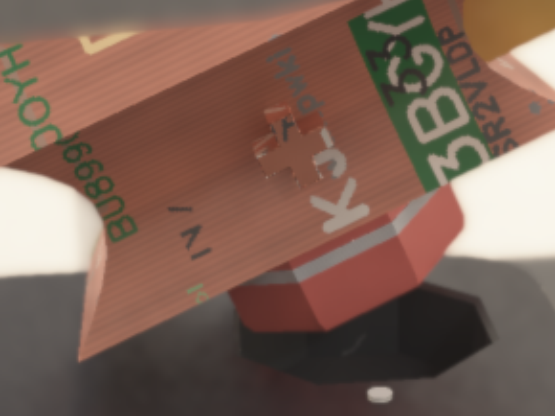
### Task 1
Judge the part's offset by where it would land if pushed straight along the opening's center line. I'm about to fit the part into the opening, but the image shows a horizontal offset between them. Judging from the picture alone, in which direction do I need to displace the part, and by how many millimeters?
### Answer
Right, 1 mm.
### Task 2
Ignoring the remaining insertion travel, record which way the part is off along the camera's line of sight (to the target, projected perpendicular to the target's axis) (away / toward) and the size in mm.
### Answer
Away, 4 mm
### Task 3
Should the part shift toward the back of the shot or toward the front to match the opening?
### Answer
Toward the front
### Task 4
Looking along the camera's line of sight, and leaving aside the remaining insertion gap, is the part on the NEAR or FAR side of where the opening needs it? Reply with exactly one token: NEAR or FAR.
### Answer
FAR
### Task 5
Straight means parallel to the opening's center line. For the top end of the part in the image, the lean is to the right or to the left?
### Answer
left
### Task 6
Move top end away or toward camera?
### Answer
away
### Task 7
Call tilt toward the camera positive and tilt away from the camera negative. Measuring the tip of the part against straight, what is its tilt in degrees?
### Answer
-5°
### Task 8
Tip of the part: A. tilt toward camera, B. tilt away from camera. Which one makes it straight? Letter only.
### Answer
A
